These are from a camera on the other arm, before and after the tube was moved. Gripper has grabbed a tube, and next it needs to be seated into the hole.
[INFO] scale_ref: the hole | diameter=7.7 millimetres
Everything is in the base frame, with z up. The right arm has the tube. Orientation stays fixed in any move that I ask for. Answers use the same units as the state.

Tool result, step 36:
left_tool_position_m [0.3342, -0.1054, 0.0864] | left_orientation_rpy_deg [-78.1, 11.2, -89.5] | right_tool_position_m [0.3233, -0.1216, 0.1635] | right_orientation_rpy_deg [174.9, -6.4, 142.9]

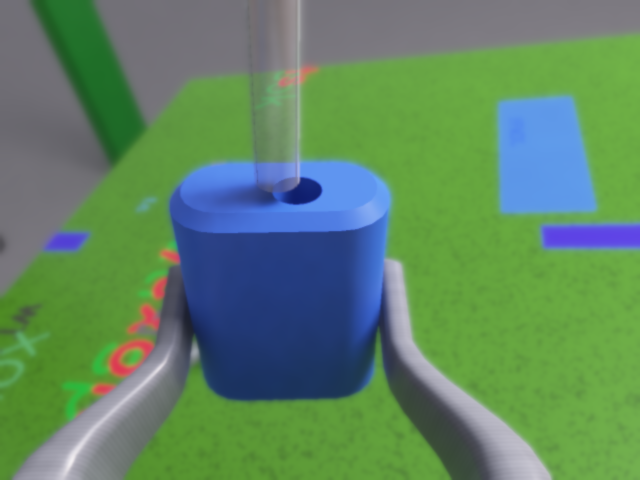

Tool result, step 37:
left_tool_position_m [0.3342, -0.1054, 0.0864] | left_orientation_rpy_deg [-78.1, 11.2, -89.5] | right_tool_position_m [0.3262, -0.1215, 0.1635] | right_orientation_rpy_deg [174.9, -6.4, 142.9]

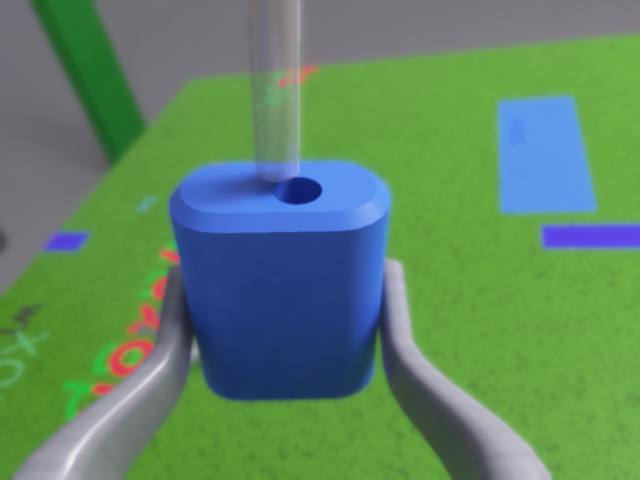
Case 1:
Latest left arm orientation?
[-78.1, 11.2, -89.5]
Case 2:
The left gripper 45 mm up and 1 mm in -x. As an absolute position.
[0.3332, -0.1054, 0.1314]
